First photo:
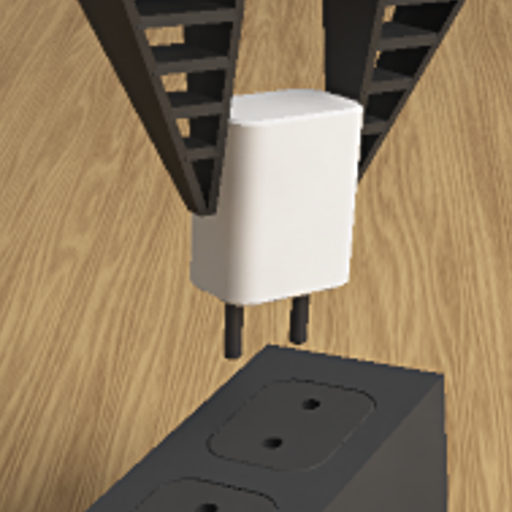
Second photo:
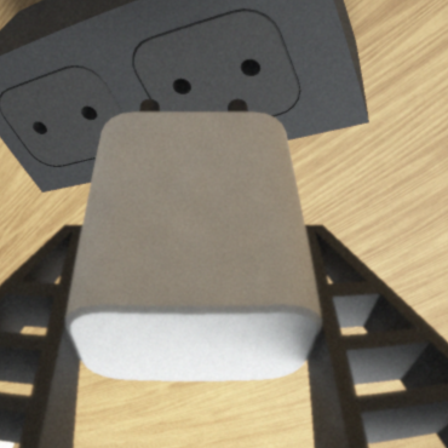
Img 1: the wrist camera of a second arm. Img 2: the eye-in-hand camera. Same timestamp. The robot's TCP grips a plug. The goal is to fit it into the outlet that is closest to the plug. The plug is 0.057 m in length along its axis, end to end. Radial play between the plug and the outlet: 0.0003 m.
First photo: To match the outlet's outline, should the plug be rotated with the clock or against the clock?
against
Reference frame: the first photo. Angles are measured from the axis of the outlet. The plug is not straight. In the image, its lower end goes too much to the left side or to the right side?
left
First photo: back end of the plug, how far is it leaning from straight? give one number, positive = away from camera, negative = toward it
+5°
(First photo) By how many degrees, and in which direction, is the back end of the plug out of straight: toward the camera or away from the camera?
5°, away from the camera
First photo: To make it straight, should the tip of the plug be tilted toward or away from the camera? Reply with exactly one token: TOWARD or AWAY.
AWAY
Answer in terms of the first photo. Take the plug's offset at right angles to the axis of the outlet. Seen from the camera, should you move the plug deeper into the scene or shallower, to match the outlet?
Shallower
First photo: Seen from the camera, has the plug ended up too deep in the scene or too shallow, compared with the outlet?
Too deep
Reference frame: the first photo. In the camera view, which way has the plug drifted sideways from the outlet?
To the left
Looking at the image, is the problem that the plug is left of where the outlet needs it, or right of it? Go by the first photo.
It's left of it.
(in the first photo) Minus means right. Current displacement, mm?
4.3 mm
